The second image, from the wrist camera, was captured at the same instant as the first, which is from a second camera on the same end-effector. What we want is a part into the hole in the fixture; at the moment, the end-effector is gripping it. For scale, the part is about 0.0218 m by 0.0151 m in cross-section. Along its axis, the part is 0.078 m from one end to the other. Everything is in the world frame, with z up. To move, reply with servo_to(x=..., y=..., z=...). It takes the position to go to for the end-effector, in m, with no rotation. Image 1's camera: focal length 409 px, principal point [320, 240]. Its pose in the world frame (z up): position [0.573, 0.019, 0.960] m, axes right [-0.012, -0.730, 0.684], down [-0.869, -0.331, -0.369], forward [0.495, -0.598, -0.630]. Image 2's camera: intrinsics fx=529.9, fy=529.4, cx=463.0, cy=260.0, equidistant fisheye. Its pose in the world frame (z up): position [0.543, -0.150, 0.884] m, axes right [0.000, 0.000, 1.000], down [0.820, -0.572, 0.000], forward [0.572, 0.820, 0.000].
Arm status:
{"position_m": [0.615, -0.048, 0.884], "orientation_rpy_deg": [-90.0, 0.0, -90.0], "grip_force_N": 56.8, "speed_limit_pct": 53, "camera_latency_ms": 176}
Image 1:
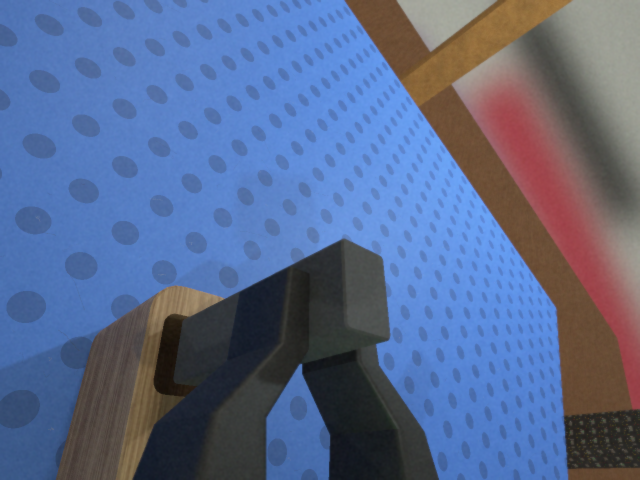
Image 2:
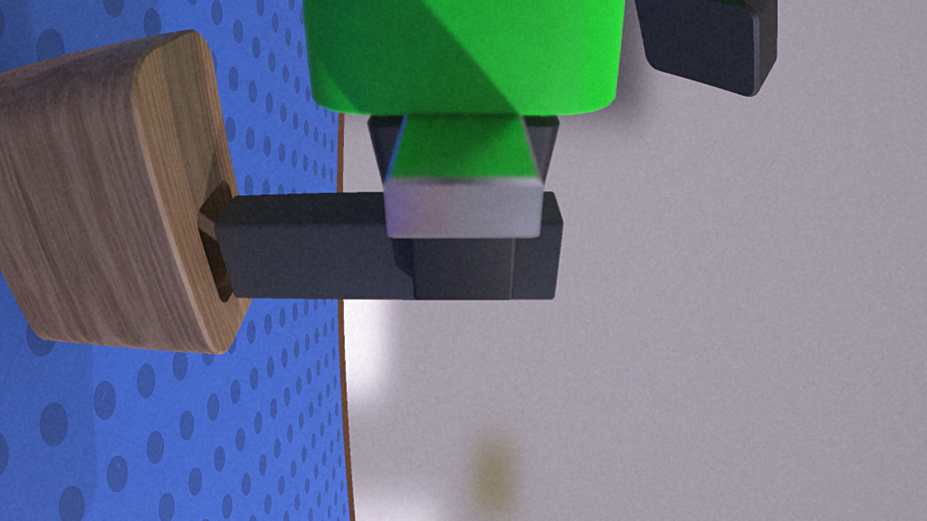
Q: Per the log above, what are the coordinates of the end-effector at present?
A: [0.615, -0.048, 0.884]
